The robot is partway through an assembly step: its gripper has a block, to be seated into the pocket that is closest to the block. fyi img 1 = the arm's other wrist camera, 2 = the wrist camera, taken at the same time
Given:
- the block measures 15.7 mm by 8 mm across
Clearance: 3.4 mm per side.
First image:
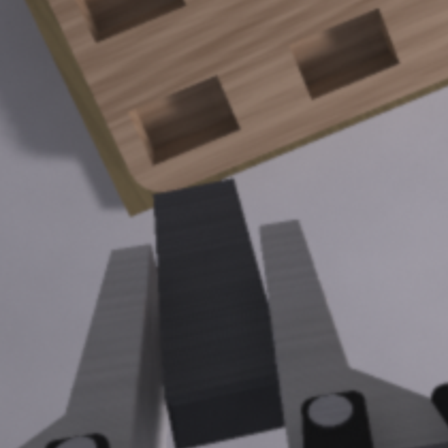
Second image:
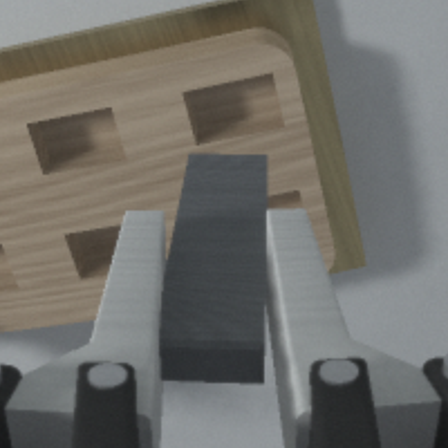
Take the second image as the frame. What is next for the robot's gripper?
Swing the block's back end 3° right, pivoting on its tip. Turn it 13° counterclockwise, as seen from its back end. Shift the block 3 mm away from the camera. Then slide it straight in.
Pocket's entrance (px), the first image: x=184, y=120
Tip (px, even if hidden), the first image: x=196, y=203
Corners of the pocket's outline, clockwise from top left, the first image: x=127, y=112, x=217, y=75, x=240, y=129, x=153, y=166
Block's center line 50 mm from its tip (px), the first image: x=222, y=359
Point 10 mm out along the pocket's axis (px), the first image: x=185, y=137
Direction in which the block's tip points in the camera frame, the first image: [-0.11, -0.20, 0.97]
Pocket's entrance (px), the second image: x=233, y=109
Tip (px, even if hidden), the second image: x=228, y=169
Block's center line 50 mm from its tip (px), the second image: x=213, y=317
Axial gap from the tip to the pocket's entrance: 38 mm
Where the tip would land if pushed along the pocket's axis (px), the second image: x=228, y=100
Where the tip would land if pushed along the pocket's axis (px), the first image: x=191, y=129
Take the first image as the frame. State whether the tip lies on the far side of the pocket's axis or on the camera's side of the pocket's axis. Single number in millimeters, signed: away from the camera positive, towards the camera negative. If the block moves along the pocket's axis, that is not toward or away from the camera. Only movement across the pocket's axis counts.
2
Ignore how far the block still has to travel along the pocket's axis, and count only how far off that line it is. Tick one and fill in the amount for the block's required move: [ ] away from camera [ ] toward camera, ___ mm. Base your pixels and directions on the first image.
Toward camera, 2 mm
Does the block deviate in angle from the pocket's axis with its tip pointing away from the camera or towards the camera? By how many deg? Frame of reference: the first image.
Away, 1°
